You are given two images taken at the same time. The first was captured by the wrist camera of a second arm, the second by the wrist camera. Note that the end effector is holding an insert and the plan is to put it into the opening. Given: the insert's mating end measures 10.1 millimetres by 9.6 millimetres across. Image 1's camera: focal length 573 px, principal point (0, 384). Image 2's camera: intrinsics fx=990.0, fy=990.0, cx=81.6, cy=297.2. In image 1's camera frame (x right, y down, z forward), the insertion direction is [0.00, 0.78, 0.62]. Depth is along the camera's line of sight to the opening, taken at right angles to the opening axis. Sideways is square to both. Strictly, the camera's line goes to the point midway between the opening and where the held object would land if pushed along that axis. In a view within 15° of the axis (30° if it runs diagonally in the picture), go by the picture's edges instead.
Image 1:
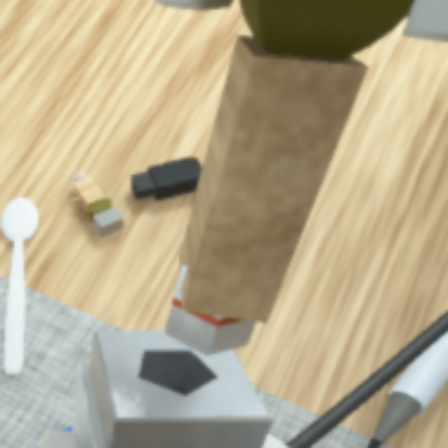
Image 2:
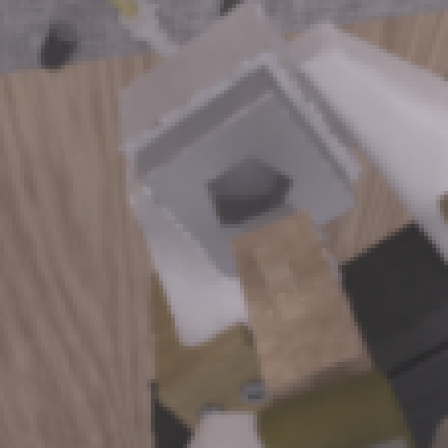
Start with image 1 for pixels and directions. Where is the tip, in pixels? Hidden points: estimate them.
(204, 333)
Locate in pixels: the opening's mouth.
(175, 369)
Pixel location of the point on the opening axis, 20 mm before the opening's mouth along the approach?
(207, 232)
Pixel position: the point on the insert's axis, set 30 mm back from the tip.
(290, 65)
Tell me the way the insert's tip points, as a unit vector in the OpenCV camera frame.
[-0.05, 0.78, 0.62]
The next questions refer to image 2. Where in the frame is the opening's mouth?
(249, 194)
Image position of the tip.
(279, 237)
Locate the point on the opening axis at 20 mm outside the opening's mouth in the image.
(268, 294)
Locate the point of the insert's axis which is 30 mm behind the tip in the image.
(333, 410)
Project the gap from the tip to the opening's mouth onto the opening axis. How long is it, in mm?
8 mm
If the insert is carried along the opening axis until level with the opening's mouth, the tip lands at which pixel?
(271, 201)
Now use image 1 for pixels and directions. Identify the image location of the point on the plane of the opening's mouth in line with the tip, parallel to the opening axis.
(191, 381)
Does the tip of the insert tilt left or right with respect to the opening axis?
Left
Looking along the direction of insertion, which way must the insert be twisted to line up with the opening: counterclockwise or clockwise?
counterclockwise
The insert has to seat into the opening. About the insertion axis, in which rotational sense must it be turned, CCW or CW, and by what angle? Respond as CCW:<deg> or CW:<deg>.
CCW:12
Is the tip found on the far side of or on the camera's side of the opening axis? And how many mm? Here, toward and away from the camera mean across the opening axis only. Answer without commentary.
Camera's side, 2 mm
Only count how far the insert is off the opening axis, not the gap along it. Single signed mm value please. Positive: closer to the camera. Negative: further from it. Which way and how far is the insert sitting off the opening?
2
